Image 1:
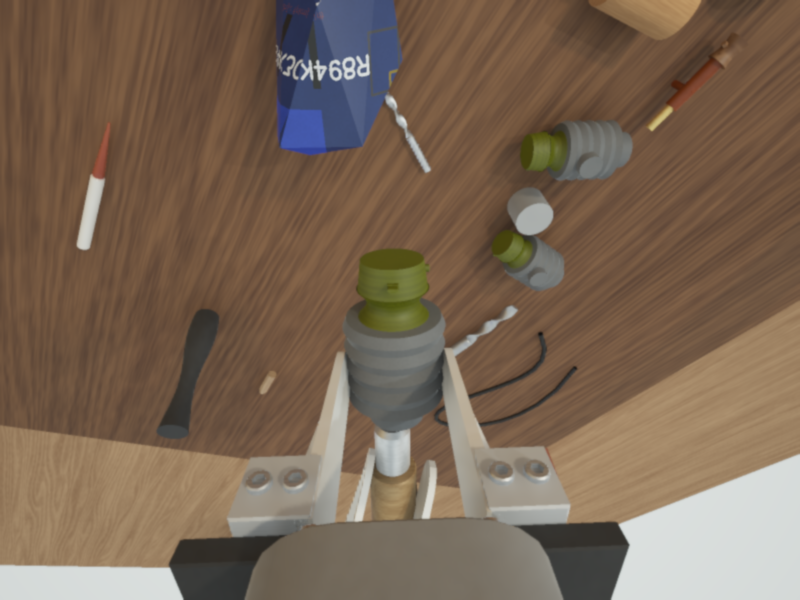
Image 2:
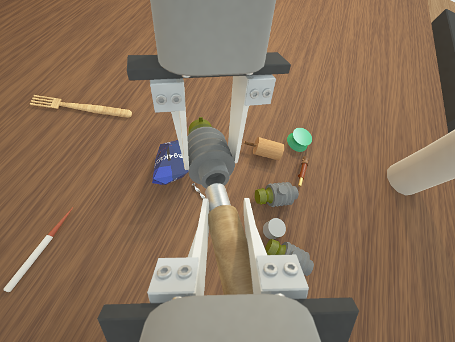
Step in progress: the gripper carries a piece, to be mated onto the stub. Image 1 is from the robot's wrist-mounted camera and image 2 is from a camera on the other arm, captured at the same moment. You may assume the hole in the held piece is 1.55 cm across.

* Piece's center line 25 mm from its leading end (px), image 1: [395, 360]
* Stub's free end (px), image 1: [392, 423]
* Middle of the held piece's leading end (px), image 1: [396, 412]
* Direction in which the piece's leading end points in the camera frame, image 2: [0.26, 0.71, -0.66]
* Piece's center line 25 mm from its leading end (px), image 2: [208, 158]
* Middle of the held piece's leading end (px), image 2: [215, 180]
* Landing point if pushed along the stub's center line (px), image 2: [217, 187]
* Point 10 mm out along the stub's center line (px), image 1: [391, 404]

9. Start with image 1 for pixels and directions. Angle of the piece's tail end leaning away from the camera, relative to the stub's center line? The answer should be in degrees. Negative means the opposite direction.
-2.0

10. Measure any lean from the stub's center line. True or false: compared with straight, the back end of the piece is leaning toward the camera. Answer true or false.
true
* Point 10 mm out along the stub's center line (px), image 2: [212, 178]
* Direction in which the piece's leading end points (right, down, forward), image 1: [0.02, 0.90, 0.43]

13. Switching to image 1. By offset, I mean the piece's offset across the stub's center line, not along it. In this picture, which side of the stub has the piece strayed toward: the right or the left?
It has strayed toward the right.
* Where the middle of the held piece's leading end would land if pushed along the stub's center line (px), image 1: [396, 425]
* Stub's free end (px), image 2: [214, 188]
